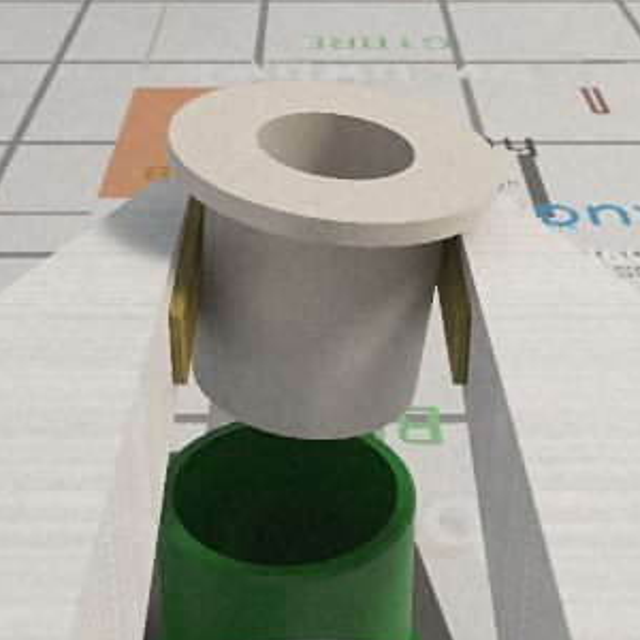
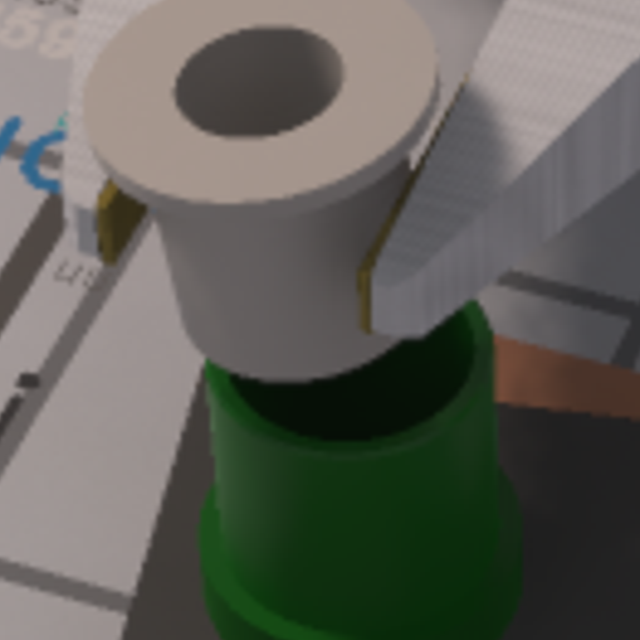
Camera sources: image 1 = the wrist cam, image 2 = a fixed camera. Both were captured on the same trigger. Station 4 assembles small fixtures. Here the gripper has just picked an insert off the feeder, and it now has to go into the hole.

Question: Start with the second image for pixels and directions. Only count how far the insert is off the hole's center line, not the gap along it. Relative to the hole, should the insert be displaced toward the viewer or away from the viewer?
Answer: Away from the viewer
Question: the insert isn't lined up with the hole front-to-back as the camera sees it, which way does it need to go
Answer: back, away from the camera
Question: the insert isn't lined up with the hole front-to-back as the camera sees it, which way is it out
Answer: forward, toward the camera
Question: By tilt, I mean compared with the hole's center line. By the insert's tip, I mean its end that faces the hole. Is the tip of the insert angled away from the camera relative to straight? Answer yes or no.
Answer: no
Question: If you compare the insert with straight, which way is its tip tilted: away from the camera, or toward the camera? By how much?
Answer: Toward the camera, 3 degrees
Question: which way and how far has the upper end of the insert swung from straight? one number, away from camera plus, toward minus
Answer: +3°
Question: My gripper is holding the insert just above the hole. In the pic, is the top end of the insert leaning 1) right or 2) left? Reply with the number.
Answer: 2
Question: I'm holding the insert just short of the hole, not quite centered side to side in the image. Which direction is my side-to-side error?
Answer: Leftward.
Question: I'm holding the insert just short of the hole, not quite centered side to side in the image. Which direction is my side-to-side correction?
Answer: Rightward.
